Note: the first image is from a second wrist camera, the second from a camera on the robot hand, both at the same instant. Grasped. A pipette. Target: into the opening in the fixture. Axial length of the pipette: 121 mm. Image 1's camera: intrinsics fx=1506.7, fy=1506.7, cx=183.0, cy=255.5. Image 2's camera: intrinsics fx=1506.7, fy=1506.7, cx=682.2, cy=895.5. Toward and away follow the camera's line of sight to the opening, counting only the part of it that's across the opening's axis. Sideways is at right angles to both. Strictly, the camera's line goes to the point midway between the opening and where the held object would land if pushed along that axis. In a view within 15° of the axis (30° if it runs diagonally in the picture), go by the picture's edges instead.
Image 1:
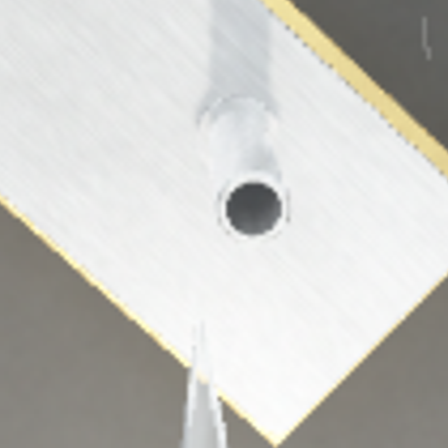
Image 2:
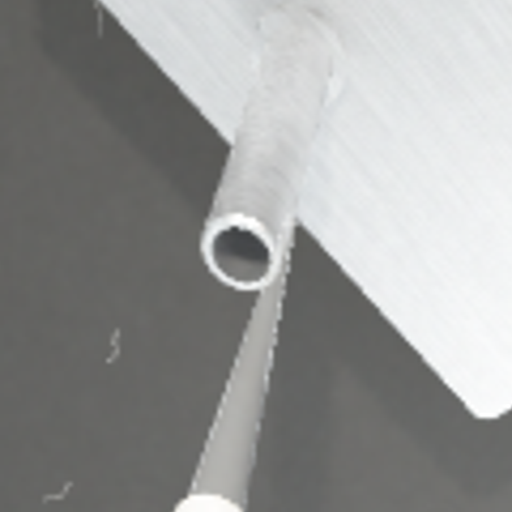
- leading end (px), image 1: (199, 323)
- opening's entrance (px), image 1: (253, 208)
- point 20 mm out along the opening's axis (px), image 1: (261, 244)
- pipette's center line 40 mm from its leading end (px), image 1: (204, 437)
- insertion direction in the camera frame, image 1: [0.00, -0.24, 0.97]
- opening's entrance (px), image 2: (241, 255)
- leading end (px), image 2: (291, 220)
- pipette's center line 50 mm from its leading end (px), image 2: (220, 490)
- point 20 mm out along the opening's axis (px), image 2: (215, 345)
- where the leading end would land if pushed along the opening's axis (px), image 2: (303, 172)
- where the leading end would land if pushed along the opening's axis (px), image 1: (198, 299)
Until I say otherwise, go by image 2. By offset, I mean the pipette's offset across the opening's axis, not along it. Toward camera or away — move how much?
13 mm away from the camera.
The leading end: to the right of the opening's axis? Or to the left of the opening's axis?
right
